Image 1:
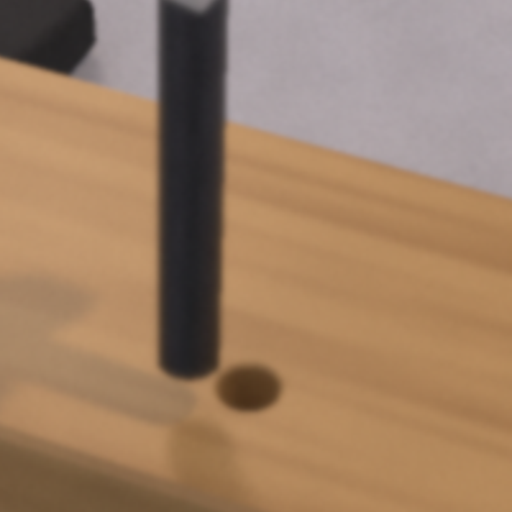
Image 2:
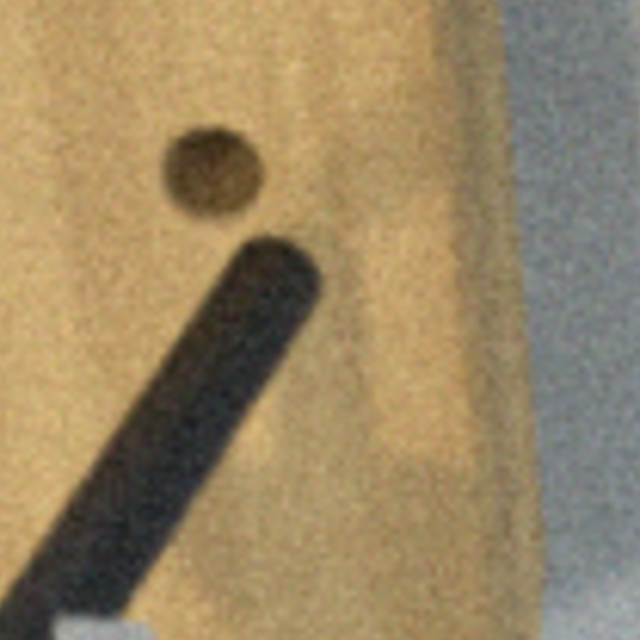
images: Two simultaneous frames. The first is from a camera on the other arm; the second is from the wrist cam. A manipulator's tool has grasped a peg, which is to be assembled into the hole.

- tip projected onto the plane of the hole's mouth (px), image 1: [189, 401]
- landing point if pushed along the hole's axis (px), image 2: [288, 235]
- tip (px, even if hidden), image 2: [280, 270]
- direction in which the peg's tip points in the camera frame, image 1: [-0.05, 0.87, 0.50]
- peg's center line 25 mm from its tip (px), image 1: [192, 47]
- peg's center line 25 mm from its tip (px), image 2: [70, 595]
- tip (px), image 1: [188, 369]
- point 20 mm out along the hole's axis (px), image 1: [248, 183]
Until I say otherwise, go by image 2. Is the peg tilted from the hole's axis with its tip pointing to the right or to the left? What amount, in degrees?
right, 13 degrees
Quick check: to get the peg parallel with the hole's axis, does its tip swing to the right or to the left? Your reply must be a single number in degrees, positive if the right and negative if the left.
-13
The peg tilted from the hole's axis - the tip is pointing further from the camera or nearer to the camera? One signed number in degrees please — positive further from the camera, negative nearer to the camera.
-10
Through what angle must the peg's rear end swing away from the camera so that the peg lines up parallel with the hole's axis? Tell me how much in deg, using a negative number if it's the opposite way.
-10
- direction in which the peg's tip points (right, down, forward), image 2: [0.42, -0.51, 0.75]
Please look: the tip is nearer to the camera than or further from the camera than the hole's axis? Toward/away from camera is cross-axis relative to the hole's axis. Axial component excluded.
further
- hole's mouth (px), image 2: [213, 175]
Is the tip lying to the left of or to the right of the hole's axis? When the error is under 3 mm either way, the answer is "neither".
right
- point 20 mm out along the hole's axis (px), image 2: [155, 387]
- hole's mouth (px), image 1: [248, 386]
